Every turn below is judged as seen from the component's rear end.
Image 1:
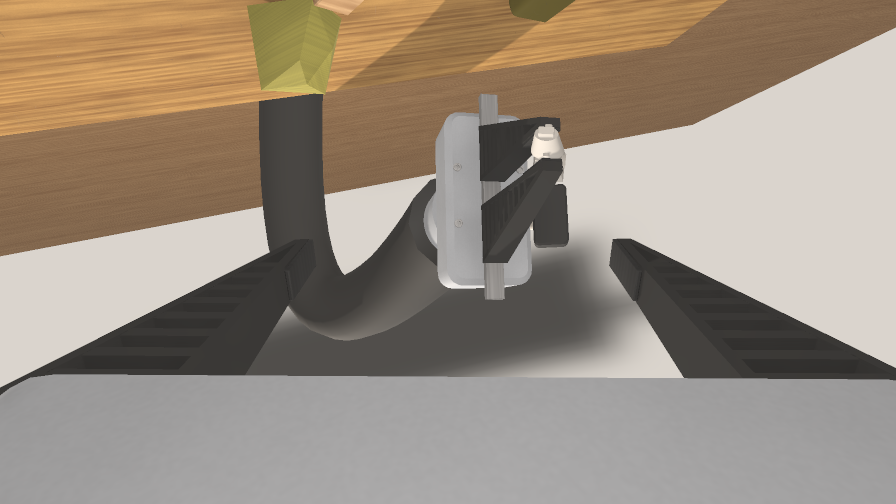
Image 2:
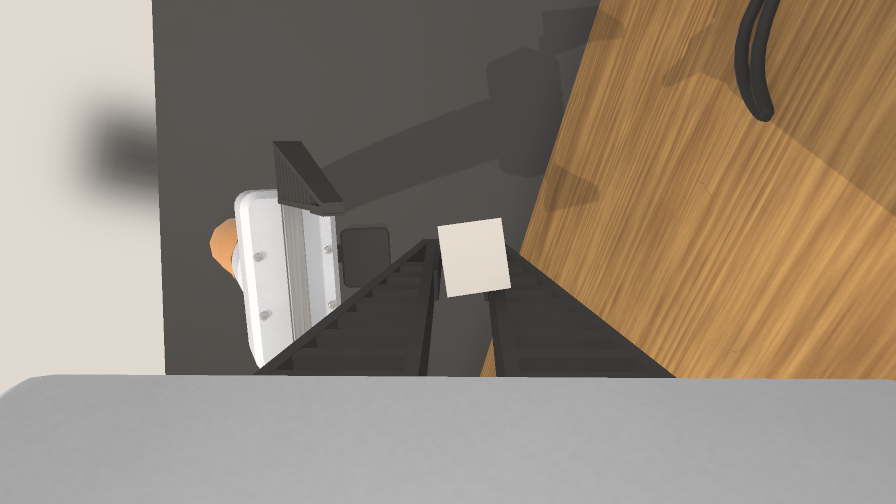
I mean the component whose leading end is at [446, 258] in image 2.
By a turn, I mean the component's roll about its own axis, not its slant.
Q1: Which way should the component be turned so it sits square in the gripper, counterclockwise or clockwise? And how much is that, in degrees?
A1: 8 deg clockwise
